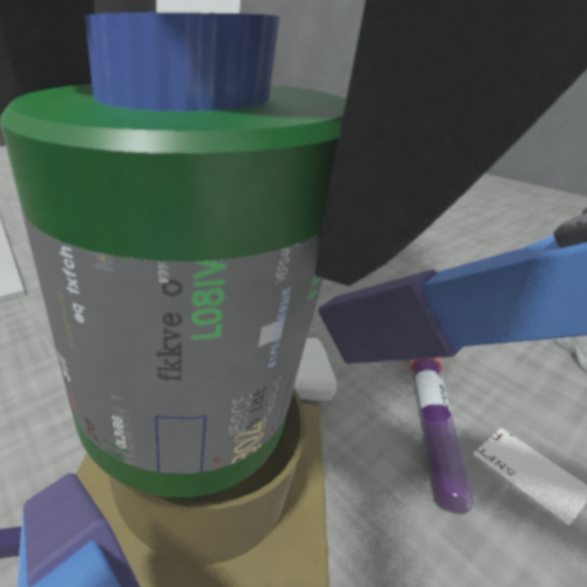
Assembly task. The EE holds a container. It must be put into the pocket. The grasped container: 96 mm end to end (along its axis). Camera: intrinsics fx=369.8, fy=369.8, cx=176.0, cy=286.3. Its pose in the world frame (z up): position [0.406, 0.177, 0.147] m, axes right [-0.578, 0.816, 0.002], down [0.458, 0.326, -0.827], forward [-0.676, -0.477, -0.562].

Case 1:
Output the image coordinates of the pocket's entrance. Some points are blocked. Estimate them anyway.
(201, 402)
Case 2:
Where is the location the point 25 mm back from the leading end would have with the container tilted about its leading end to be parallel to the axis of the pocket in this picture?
(179, 335)
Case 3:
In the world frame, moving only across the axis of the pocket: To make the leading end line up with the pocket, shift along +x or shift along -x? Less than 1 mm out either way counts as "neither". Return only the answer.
-x
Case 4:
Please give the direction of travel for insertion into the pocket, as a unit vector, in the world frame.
[0.00, 0.00, -1.00]
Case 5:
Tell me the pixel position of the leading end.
(178, 395)
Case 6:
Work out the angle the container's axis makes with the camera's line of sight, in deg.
39
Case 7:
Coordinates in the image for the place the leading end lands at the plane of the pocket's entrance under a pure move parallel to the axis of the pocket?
(178, 413)
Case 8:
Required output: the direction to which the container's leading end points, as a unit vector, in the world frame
[0.00, 0.00, -1.00]
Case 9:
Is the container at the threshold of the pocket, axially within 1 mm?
no
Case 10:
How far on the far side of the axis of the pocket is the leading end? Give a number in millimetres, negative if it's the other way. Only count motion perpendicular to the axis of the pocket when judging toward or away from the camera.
-4.9
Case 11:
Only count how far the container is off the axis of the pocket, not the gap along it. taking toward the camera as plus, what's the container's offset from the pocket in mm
+4.9 mm
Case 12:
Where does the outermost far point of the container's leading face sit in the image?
(183, 332)
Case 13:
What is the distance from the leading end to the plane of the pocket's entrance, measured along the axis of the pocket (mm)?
8.7
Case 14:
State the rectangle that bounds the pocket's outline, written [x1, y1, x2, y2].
[103, 337, 299, 501]
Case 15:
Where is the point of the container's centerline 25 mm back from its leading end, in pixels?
(179, 335)
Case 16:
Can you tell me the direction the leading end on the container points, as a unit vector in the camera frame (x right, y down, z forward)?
[0.00, 0.83, 0.56]
